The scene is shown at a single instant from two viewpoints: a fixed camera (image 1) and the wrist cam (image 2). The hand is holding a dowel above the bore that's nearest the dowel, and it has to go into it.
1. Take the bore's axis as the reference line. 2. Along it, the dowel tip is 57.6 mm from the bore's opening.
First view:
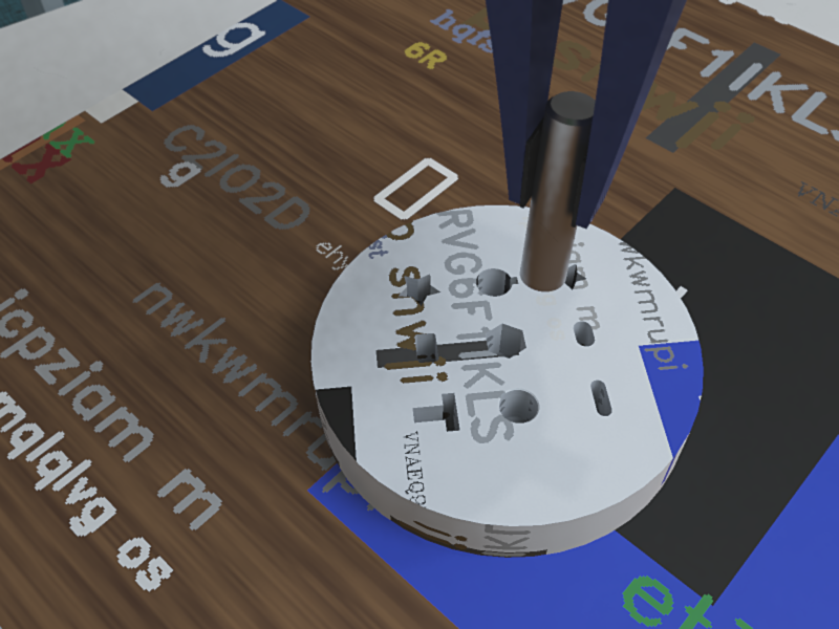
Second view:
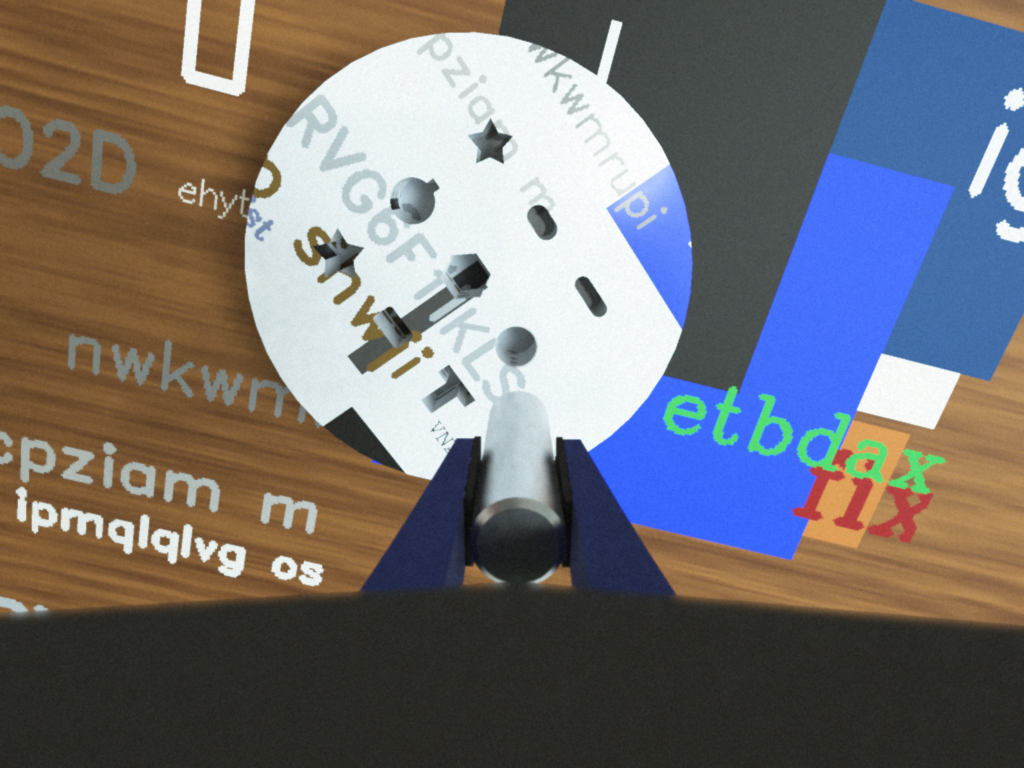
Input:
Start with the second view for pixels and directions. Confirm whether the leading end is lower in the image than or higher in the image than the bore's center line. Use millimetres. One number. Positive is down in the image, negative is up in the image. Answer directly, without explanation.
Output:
-0.8

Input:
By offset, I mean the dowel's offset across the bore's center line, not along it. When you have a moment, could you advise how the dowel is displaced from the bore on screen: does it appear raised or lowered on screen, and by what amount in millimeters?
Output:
Raised, 0.8 mm

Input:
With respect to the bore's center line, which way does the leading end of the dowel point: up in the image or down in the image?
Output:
down

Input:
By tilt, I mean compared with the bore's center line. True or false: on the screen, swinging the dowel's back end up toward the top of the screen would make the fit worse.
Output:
True
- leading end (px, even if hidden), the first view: (542, 277)
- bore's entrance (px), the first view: (518, 405)
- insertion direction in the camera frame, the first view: [0.01, 0.61, 0.79]
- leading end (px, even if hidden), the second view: (518, 418)
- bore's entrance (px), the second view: (515, 347)
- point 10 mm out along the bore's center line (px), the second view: (515, 356)
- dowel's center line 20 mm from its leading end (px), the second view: (518, 455)
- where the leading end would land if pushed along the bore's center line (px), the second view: (519, 344)
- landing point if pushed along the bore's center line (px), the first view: (522, 404)

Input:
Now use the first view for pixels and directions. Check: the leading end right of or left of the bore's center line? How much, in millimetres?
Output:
1.1 mm right

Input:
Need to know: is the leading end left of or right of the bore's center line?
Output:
right
